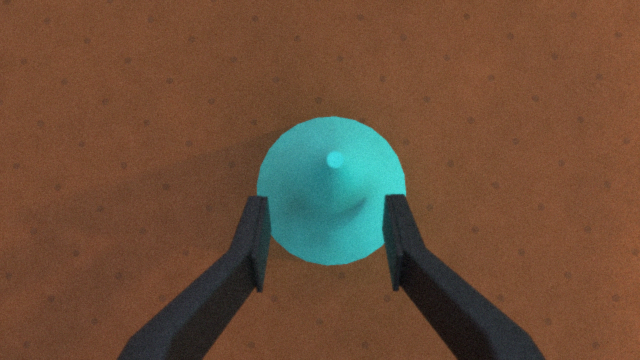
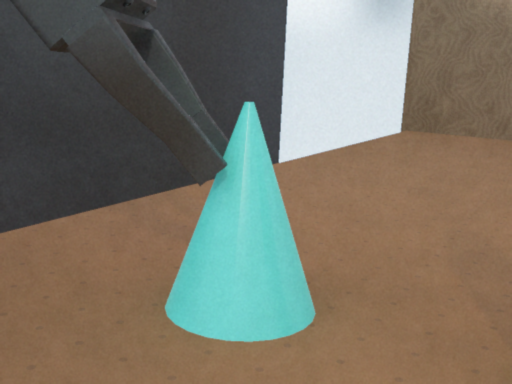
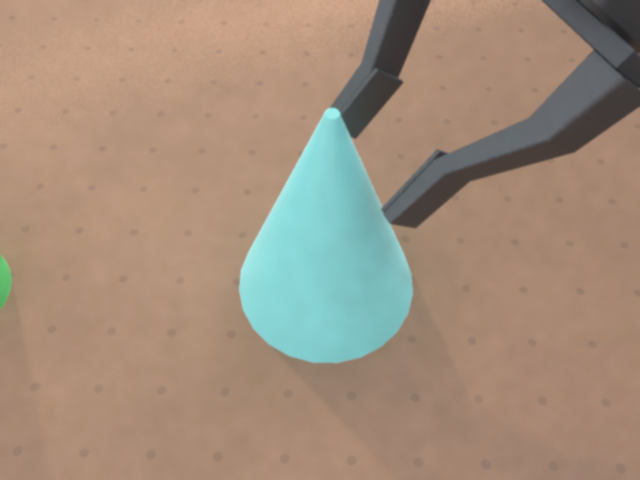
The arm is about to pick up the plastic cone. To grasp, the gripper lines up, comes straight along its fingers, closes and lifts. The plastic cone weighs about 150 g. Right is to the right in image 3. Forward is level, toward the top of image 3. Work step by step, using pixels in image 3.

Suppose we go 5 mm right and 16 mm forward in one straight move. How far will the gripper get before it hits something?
Path of the gripper's tip: (367, 172) to (378, 137)
Height above the table: 71 mm to 71 mm
Nothing is in the way.
Answer: All the way
